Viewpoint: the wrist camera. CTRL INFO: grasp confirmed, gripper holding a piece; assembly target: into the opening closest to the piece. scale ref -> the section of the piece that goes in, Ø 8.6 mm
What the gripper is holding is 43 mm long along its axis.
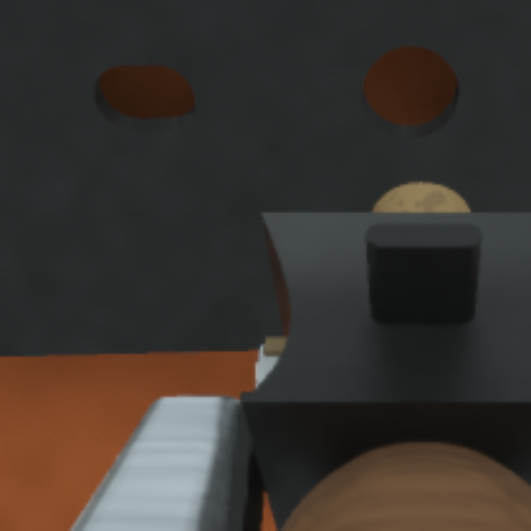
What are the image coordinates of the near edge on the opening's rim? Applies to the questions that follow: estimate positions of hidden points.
[407, 46]
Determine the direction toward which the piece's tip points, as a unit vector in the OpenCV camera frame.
[0.00, -0.86, 0.51]
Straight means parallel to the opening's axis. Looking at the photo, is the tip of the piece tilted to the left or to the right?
To the right.
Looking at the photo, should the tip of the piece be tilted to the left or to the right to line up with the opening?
To the left.
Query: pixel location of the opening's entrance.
[410, 93]
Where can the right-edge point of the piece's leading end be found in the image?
[469, 215]
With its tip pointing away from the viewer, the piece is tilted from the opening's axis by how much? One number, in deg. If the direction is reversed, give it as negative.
-16
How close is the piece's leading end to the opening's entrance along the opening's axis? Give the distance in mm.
21.5 mm
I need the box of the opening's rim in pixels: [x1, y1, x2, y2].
[362, 46, 458, 138]
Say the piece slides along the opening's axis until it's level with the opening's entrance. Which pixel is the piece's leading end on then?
[412, 105]
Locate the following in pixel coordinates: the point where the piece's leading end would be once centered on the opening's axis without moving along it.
[418, 204]
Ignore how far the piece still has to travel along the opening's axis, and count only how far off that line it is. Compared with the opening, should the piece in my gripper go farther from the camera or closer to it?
It should go closer to the camera.
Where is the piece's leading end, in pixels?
[421, 217]
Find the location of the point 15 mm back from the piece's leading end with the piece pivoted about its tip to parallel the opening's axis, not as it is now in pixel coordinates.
[429, 323]
